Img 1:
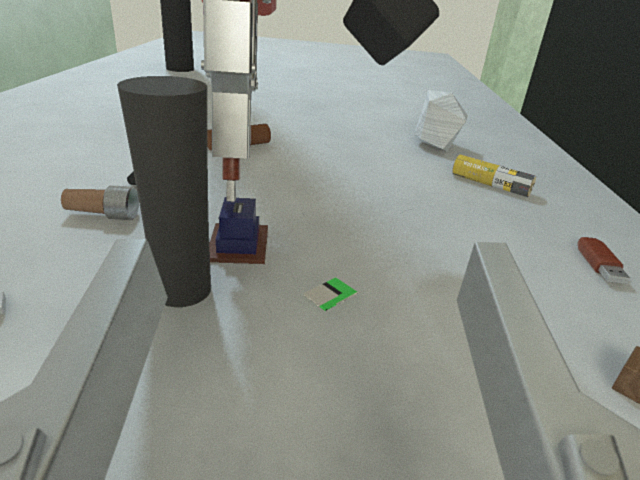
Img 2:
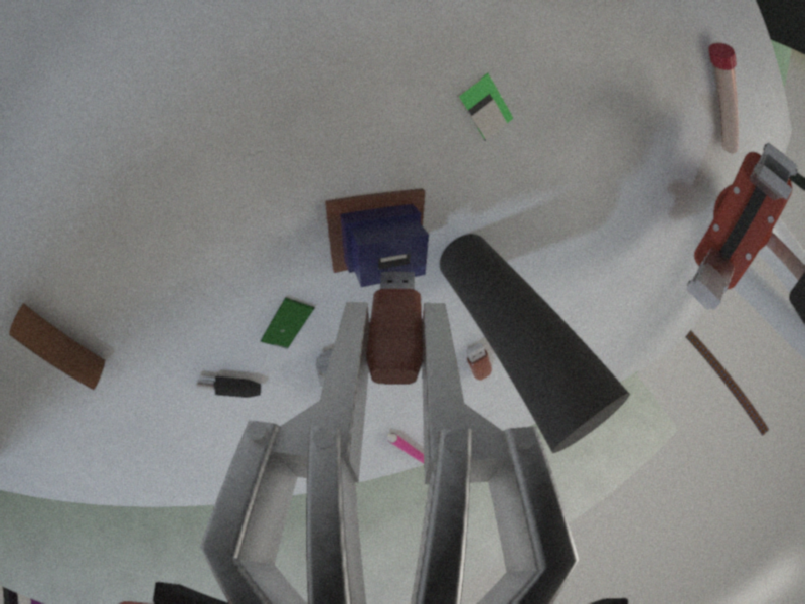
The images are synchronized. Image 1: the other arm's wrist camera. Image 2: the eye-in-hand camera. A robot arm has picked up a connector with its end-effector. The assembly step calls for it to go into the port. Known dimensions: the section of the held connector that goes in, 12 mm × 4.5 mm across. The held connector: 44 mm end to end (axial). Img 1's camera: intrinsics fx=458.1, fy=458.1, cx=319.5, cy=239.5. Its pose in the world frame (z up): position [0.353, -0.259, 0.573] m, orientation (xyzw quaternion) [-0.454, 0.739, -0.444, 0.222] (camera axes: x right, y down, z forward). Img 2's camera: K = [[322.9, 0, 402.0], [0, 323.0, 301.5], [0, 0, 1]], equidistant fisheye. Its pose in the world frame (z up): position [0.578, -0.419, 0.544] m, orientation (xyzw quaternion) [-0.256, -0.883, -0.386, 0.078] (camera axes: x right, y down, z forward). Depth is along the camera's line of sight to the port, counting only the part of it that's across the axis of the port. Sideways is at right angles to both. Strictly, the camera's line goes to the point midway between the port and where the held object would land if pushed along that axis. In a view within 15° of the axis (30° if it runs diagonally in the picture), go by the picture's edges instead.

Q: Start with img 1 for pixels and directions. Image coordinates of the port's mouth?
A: (238, 207)
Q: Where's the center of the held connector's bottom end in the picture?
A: (231, 200)
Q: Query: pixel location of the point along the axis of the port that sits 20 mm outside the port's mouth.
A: (237, 175)
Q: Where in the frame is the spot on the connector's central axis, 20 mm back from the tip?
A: (231, 165)
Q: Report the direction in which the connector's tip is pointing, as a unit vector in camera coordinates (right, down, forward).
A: [-0.05, 0.98, 0.18]
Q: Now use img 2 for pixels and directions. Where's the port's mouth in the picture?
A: (394, 261)
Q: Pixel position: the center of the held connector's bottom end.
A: (398, 276)
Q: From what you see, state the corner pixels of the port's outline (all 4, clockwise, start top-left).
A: (378, 258), (410, 252), (409, 263), (378, 269)
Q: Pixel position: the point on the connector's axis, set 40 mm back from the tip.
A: (394, 365)
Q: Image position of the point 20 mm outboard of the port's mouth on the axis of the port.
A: (413, 295)
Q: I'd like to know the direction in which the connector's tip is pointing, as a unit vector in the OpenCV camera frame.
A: [0.02, -0.68, 0.74]
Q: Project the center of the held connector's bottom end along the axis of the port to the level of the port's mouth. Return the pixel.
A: (394, 269)
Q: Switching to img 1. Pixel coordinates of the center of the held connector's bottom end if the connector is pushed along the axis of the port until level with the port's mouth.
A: (231, 207)
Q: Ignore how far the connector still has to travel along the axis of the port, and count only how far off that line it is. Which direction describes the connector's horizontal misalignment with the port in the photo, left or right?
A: Left
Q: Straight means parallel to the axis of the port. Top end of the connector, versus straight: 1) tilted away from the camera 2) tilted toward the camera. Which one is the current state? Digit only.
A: 1
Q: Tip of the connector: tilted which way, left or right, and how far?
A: 2° to the left
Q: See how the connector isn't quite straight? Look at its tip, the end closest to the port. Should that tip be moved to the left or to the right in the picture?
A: Right
